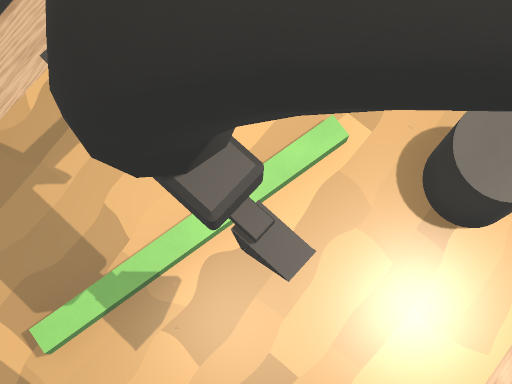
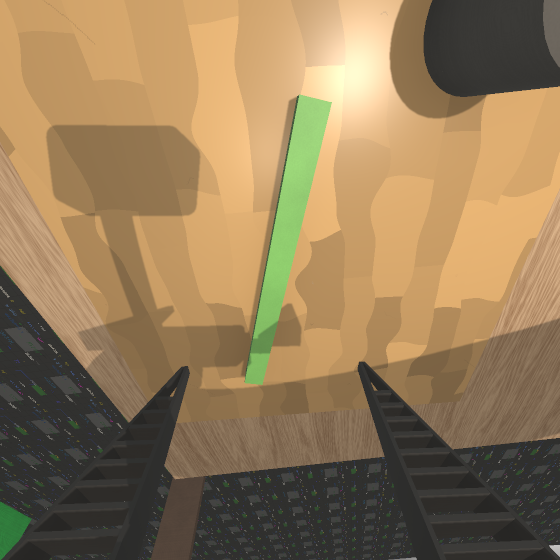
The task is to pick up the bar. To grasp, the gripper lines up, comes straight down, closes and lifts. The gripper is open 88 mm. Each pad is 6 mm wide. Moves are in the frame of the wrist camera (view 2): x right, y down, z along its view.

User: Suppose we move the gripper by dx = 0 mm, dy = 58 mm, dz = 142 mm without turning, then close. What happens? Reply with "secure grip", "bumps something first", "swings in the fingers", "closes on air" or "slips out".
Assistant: secure grip

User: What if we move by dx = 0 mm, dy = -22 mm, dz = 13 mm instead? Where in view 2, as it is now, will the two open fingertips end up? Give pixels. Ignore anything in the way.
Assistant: (197, 323) and (351, 320)

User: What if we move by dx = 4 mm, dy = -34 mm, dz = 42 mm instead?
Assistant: (216, 298) and (345, 295)

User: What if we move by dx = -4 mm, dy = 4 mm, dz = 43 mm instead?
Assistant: (204, 354) and (333, 351)

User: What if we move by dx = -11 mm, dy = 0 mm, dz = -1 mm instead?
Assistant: (167, 370) and (338, 365)

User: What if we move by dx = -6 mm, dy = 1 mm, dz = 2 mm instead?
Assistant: (178, 369) and (344, 365)

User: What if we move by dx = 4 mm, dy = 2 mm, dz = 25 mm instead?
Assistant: (210, 358) and (353, 354)

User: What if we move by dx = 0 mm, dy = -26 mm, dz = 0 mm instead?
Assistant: (188, 320) and (358, 316)

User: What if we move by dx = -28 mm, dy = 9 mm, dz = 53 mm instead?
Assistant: (175, 356) and (297, 353)
